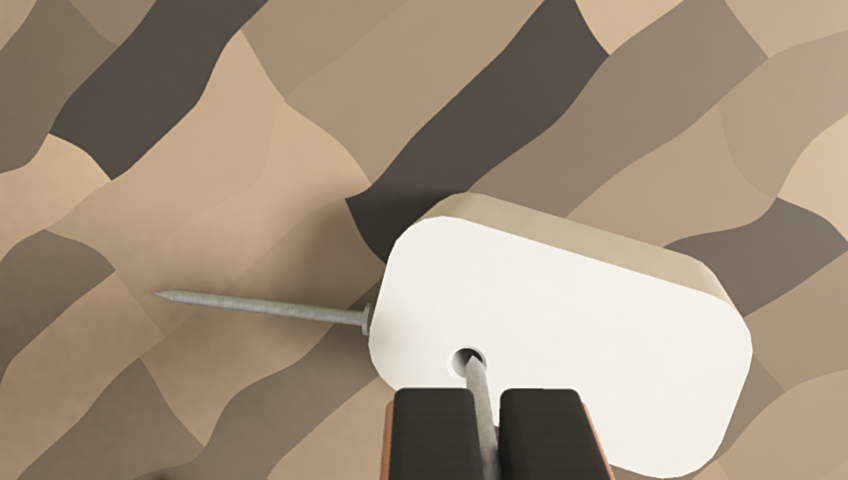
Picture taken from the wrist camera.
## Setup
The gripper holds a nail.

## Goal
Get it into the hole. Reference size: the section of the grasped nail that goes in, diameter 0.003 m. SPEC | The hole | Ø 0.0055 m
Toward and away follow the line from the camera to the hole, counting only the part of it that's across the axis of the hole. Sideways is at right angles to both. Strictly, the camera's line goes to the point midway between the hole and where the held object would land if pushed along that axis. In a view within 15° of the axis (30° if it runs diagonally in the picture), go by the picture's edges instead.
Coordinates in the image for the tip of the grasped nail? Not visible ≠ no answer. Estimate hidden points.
(473, 357)
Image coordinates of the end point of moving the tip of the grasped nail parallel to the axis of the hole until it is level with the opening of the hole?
(485, 327)
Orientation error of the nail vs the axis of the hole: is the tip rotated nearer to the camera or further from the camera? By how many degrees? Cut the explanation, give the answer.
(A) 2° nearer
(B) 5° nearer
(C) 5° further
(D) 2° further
A
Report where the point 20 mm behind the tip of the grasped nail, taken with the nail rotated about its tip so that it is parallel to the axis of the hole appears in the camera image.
(453, 406)
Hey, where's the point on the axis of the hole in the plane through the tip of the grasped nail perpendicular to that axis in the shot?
(452, 398)
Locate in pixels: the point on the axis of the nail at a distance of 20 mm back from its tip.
(481, 422)
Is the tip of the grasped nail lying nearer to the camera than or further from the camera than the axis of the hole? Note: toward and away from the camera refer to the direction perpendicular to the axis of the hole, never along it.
Nearer
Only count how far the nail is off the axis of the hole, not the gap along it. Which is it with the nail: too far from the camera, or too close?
Too close to the camera, 7 mm.
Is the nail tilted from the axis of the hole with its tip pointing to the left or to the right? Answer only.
Left
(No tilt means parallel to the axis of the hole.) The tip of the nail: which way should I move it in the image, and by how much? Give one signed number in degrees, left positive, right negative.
-12°
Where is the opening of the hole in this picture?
(466, 364)
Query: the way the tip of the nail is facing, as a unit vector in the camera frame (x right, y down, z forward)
[0.00, -0.29, 0.96]
